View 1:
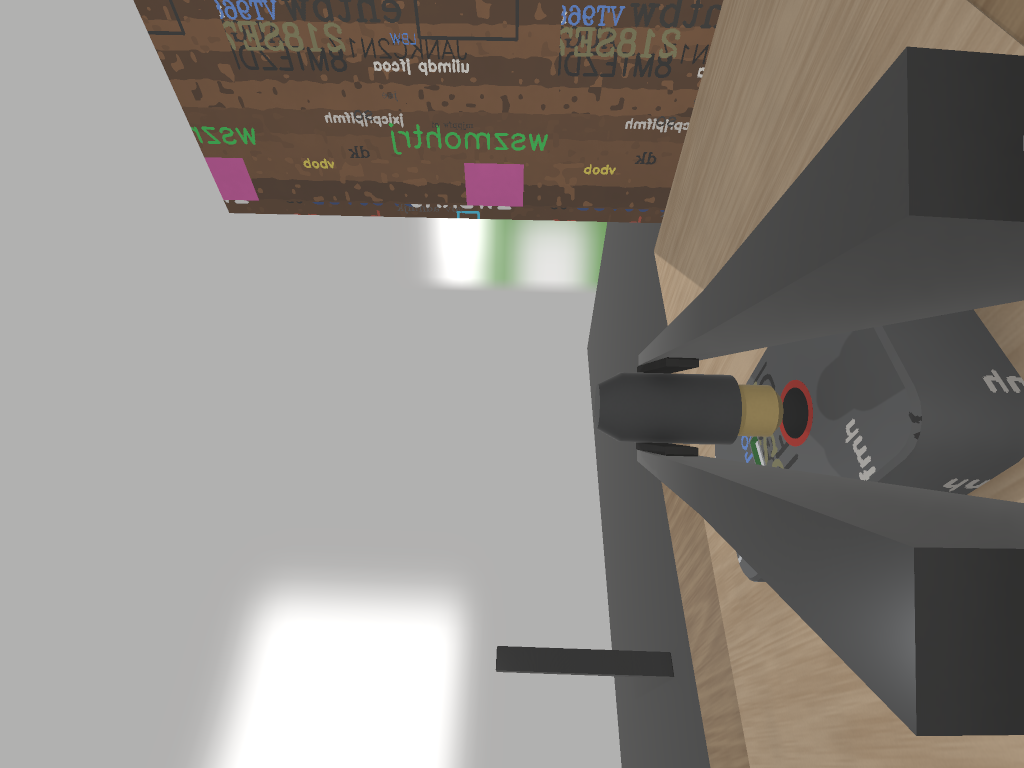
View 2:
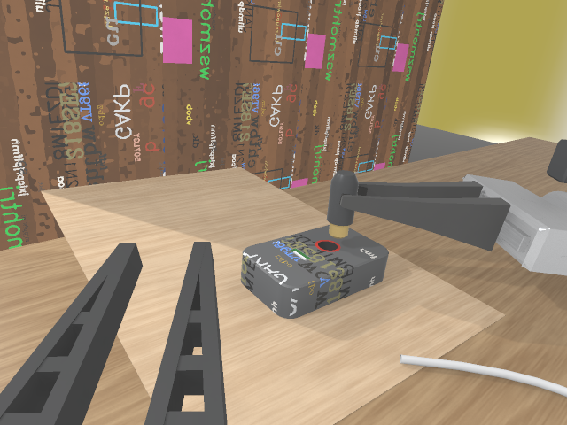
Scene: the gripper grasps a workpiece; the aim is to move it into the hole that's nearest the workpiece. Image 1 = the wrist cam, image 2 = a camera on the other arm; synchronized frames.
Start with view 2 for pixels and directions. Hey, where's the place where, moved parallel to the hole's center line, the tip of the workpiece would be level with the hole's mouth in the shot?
(336, 246)
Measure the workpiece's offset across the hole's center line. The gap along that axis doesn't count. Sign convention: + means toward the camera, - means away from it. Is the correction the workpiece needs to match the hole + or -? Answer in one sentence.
The correction is +.
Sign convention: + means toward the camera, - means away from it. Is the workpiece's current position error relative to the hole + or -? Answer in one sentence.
The error is -.
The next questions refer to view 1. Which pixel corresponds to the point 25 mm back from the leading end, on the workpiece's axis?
(692, 408)
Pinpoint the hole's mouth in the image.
(794, 413)
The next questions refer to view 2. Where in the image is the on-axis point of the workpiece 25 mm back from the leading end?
(341, 207)
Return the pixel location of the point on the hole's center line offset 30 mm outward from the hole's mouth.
(332, 212)
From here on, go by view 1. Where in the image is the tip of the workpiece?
(774, 411)
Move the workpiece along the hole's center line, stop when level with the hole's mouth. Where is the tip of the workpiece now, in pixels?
(806, 412)
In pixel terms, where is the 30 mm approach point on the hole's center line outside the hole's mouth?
(700, 410)
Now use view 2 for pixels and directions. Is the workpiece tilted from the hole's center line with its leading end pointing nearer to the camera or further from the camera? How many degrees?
0 degrees
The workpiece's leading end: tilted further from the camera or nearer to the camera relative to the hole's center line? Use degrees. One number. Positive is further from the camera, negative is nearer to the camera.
0
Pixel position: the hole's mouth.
(327, 245)
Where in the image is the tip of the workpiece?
(337, 235)
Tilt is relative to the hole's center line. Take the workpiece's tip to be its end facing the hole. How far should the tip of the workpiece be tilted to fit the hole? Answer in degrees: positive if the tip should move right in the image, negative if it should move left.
-2°
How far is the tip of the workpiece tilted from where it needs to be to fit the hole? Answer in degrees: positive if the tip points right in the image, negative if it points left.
+2°
